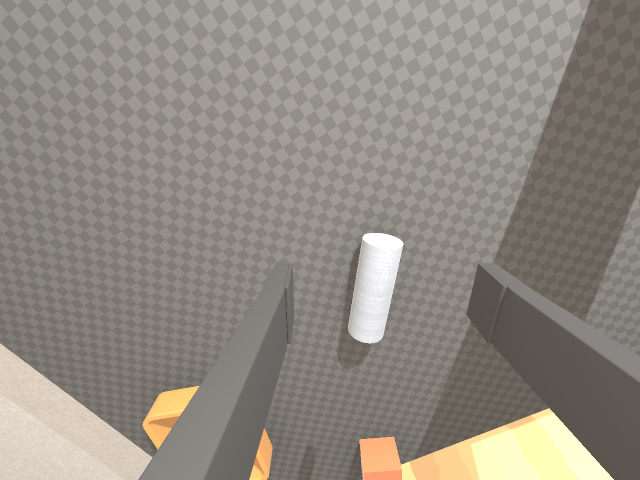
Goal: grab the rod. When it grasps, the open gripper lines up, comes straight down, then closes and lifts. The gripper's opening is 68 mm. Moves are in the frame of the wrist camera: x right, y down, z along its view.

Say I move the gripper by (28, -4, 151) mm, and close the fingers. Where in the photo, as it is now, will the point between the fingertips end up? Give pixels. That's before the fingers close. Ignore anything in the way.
(377, 257)

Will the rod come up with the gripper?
Yes.

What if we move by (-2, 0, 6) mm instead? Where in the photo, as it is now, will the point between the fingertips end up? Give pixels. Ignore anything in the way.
(375, 287)

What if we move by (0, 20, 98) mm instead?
(353, 294)

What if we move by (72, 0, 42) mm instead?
(502, 276)

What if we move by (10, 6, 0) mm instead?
(410, 306)
